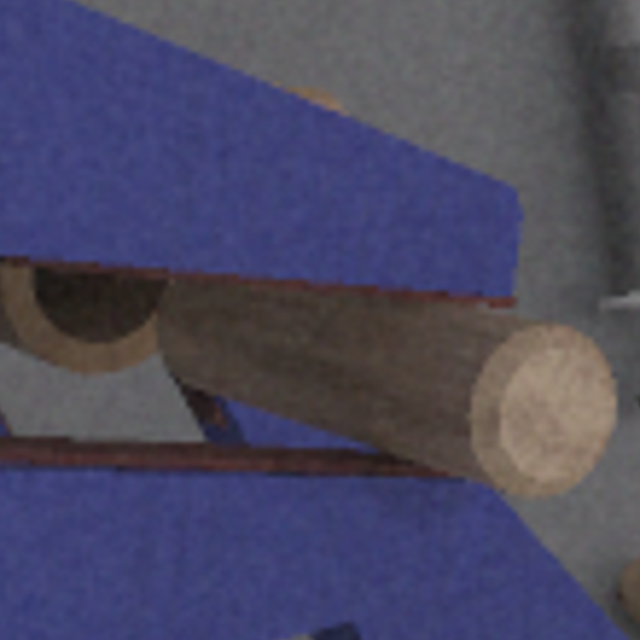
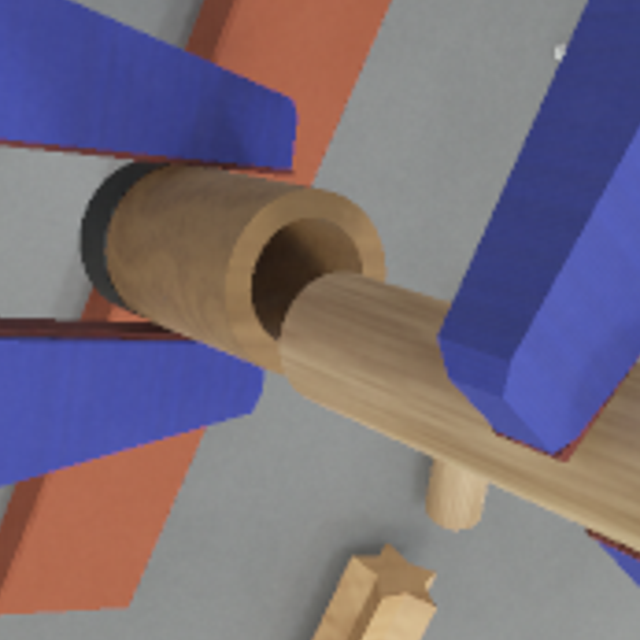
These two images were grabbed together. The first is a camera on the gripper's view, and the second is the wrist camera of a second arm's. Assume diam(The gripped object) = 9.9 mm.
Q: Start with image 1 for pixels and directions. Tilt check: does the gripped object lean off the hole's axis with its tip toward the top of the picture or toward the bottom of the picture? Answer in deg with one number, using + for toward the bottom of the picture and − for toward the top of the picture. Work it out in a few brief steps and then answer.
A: Tip at x=212, y=320
30 mm back along its center line: x=427, y=379
If it were straight, that would be at x=423, y=388
The difference has a component of 9.7 px toward the top of the picture
At about 16.42 px/mm, that's 9.7 / 16.42 = 0.6 mm
Its back end leans asin(0.6 / 30) = 1° that way, so its tip points toward the bottom of the picture
Final answer: 1

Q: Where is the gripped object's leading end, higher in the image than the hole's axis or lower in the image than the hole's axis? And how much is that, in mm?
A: 1.0 mm lower

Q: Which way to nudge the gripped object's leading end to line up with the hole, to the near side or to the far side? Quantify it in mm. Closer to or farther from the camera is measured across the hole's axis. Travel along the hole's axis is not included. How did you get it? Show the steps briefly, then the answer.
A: Image 1: tip at x=212, y=320, hole at x=101, y=271
Image 2: tip at x=328, y=334, hole at x=308, y=283
Let g be the gap along the axis, d the offset away from image 1's camera, and s the offset downward in image 1
s ≈ 1.0 mm
In image 1 it looks 8.5 mm out along the axis: 0.4 g + 0.92 d - 0.01 s = 8.5
In image 2 it looks 2.5 mm out along the axis: 0.55 g - 0.5 d - 0.66 s = 2.5
Solving: g = 10.1 mm, d = 4.8 mm
Final answer: 4.8 mm to the near side

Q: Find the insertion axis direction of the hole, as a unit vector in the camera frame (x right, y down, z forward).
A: [-0.56, -0.13, 0.82]

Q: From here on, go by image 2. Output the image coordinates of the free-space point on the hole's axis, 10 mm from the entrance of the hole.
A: x=377, y=304

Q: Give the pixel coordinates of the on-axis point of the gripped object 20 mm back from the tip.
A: x=502, y=400

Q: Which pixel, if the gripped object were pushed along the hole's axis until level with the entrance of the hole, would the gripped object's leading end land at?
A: x=259, y=310

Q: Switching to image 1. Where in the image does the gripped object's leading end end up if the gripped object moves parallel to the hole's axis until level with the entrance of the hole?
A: x=154, y=302

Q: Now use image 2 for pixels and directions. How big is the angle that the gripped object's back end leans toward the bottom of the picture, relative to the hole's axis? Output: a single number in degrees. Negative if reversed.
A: 1

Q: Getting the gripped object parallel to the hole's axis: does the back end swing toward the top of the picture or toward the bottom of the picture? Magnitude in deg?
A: 1° up
